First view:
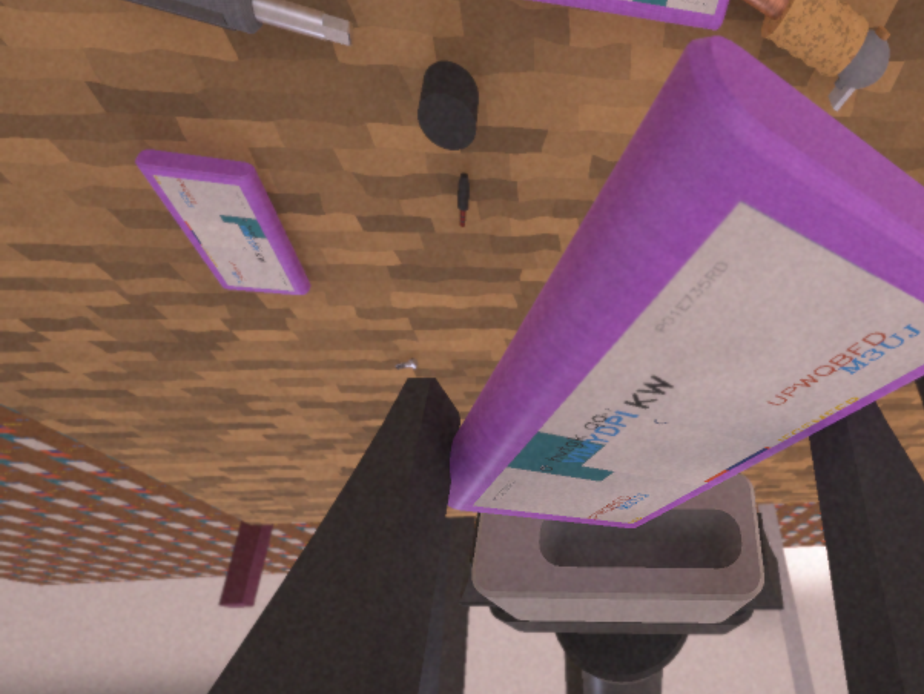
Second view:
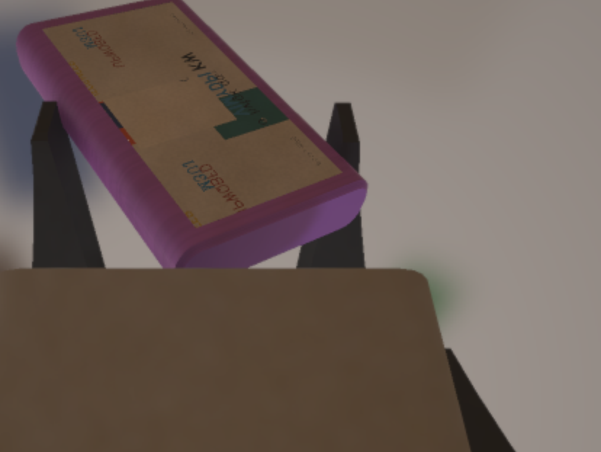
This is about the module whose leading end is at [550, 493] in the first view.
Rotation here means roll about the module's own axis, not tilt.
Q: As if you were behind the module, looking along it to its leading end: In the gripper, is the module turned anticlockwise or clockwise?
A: Anticlockwise
